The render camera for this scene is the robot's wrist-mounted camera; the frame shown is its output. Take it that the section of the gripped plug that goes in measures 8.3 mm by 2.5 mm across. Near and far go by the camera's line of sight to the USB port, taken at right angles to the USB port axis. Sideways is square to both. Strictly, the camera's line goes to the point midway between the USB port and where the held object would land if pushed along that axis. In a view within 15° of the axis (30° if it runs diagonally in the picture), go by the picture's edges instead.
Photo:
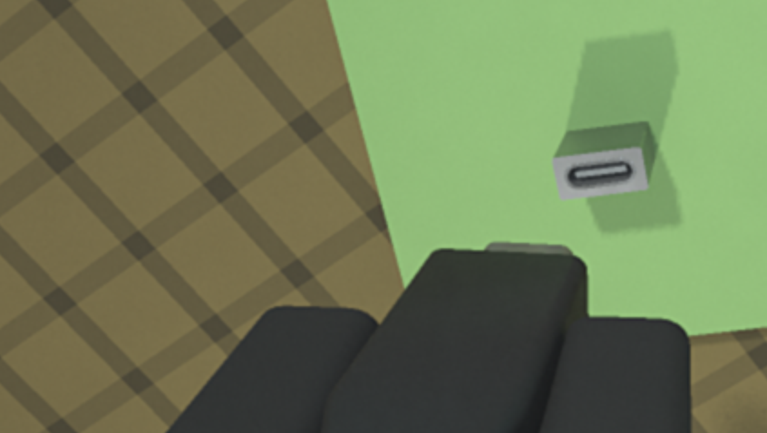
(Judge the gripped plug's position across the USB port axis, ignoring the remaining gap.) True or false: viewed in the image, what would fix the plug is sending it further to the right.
True

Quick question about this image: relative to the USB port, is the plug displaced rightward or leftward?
It's displaced leftward.

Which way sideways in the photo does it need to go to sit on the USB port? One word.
right

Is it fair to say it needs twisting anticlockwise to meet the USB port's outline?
Yes

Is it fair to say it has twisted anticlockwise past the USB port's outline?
No

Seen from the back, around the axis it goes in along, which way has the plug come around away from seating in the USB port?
Clockwise

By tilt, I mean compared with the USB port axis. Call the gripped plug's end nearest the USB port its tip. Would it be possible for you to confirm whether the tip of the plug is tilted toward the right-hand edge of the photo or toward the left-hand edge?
It is tilted toward the right-hand edge.

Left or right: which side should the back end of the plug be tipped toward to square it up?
Right

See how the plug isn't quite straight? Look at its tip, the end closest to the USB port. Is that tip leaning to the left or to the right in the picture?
Right

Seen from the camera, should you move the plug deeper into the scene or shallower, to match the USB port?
Deeper

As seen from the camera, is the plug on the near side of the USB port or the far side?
near

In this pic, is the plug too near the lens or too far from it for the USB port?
Too near
